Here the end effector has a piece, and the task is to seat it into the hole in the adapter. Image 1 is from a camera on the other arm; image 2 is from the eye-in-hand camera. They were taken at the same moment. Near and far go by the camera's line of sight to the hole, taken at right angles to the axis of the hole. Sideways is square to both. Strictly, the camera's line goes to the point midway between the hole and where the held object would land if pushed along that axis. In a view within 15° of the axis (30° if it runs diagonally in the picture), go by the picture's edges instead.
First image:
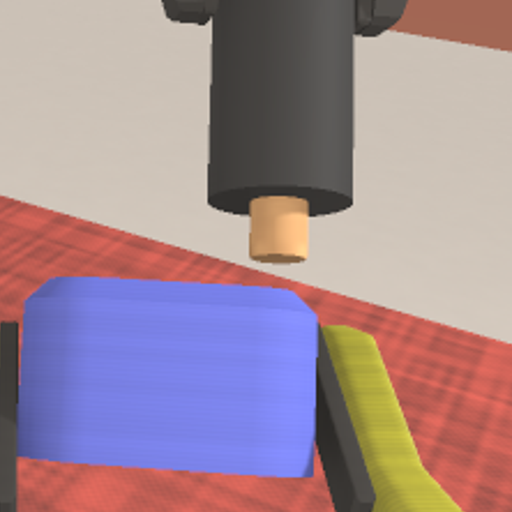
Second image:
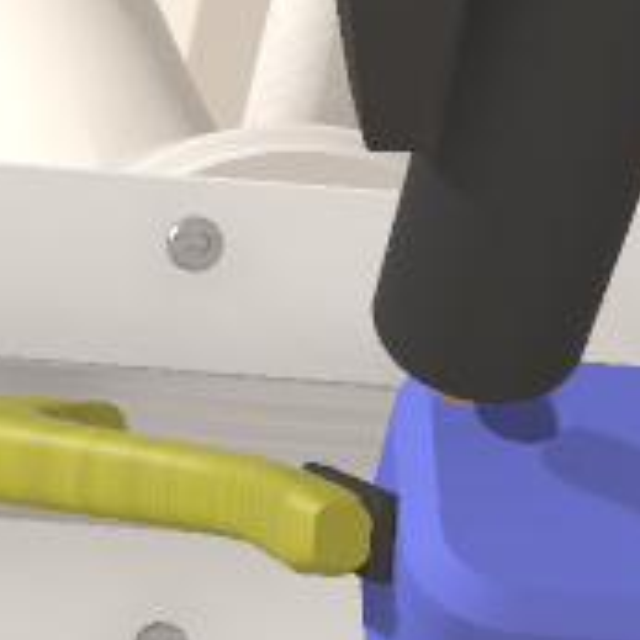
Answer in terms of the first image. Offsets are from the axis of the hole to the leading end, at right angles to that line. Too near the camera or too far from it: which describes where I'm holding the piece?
Too far from it.
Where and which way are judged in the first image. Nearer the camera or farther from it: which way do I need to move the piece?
Nearer the camera.
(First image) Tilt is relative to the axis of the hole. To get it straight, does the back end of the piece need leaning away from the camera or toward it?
Toward the camera
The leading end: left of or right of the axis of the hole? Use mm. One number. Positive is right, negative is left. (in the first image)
4.3
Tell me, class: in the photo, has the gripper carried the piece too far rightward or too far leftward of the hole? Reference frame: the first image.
It has carried it too far rightward.
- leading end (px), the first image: [278, 259]
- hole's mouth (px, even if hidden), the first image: [229, 290]
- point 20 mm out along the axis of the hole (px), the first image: [237, 78]
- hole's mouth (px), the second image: [519, 408]
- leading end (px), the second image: [461, 374]
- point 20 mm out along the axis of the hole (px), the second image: [588, 188]
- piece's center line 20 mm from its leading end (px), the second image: [529, 159]
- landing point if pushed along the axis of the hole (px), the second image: [452, 407]
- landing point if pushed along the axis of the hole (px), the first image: [277, 293]
